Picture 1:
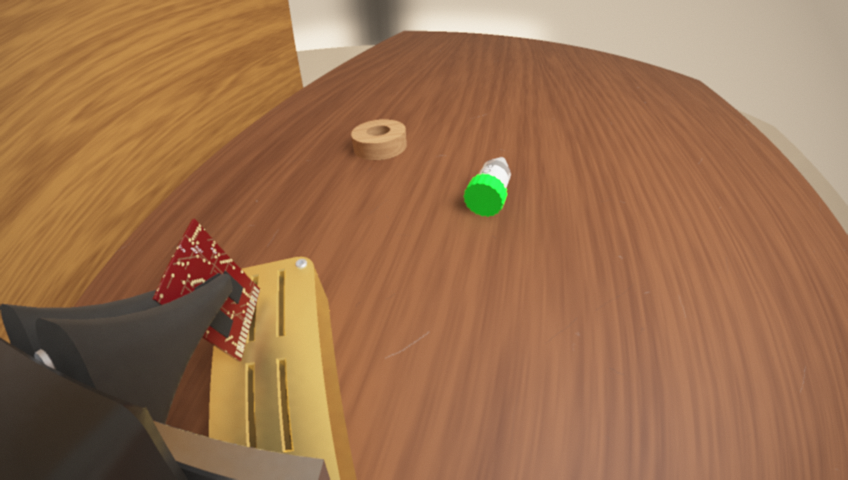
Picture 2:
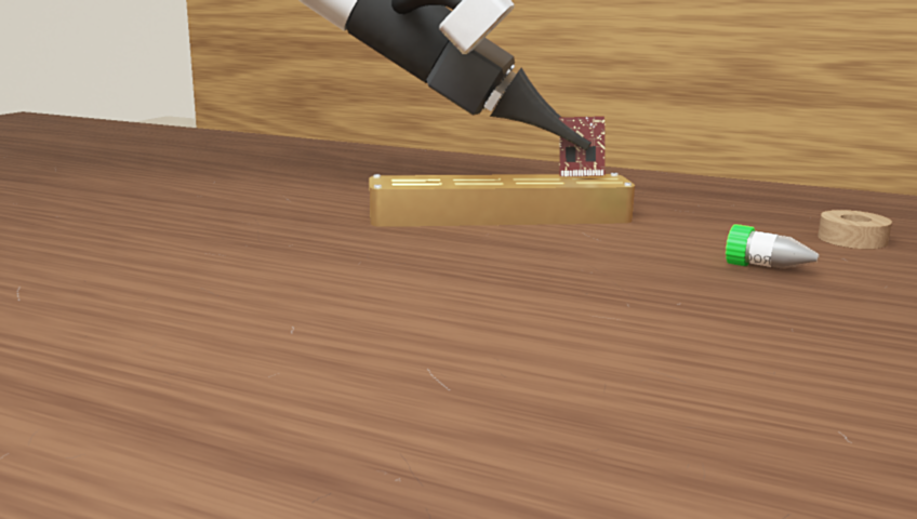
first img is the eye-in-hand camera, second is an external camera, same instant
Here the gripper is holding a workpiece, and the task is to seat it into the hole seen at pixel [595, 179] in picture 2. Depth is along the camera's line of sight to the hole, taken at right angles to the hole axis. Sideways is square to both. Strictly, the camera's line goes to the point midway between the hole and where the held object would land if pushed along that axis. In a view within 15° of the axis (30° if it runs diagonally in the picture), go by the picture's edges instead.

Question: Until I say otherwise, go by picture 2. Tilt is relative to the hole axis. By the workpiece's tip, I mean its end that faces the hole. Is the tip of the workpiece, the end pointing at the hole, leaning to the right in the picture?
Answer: Yes
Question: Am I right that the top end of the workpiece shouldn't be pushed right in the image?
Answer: No
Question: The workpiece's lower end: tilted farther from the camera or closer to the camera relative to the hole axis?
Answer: Closer
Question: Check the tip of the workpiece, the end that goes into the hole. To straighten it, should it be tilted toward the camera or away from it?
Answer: Away from it
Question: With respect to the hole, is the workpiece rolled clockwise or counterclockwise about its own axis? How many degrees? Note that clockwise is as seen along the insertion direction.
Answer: Clockwise, 14°
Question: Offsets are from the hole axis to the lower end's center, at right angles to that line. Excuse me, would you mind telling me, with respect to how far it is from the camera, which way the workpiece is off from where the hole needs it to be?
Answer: Too near the camera
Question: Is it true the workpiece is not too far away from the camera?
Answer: Yes
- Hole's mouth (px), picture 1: (252, 305)
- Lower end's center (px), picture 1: (249, 323)
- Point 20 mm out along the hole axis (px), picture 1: (231, 273)
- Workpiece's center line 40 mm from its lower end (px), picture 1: (177, 259)
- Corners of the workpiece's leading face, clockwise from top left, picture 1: (257, 289), (260, 288), (241, 361), (238, 361)
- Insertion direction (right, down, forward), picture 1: [0.03, 0.71, 0.70]
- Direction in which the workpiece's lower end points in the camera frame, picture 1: [0.25, 0.64, 0.72]
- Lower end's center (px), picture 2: (582, 176)
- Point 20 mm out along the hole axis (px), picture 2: (597, 151)
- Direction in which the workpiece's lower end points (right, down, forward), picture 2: [0.02, 1.00, 0.08]
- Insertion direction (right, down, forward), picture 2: [-0.02, 0.95, 0.30]
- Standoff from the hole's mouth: 2.3 mm
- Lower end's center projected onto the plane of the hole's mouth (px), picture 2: (582, 179)
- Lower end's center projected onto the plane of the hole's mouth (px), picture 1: (251, 326)
